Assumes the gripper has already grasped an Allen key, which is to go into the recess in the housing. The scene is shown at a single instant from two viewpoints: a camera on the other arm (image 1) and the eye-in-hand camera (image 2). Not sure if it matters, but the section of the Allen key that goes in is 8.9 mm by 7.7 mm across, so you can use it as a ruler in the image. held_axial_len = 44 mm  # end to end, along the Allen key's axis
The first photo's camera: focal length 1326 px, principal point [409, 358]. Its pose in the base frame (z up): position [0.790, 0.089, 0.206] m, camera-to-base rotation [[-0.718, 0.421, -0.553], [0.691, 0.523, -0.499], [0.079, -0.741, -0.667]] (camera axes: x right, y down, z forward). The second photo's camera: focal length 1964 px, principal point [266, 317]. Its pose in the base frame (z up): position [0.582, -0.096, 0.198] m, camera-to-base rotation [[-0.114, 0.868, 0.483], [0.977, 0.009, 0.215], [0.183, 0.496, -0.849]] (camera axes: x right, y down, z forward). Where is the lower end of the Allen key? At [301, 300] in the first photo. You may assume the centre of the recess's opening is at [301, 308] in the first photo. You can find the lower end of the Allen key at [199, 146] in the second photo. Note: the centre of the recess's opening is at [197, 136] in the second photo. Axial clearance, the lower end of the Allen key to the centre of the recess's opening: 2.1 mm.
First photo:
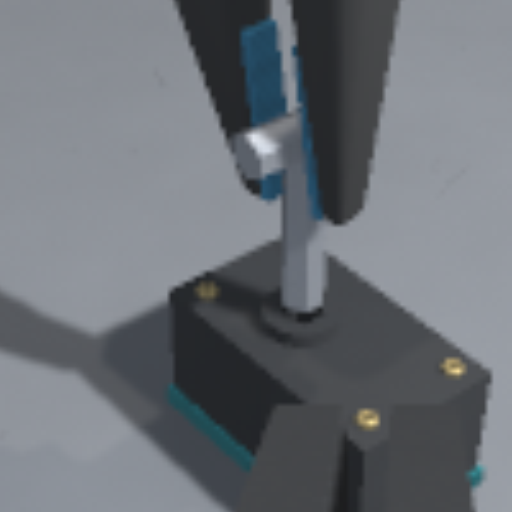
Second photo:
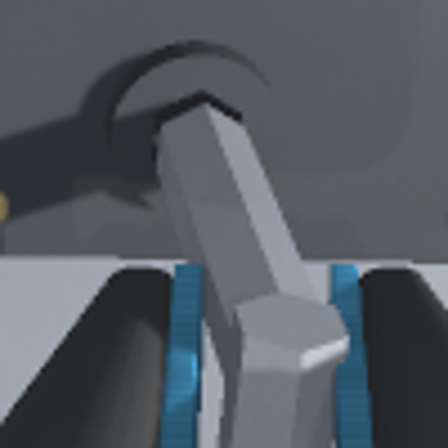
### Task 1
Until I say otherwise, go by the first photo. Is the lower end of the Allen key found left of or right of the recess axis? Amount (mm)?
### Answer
0 mm
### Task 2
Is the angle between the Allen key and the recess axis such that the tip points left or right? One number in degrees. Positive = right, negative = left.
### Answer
0
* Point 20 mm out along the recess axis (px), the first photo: [304, 227]
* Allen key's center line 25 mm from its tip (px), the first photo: [305, 197]
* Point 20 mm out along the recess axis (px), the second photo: [233, 236]
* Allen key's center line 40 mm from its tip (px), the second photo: [285, 377]
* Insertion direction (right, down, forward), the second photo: [-0.18, -0.50, 0.85]
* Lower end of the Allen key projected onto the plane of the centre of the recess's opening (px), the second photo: [196, 136]
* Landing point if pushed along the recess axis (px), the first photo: [301, 308]
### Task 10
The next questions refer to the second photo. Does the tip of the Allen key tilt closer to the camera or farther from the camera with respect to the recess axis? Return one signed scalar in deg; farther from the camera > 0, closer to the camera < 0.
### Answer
0
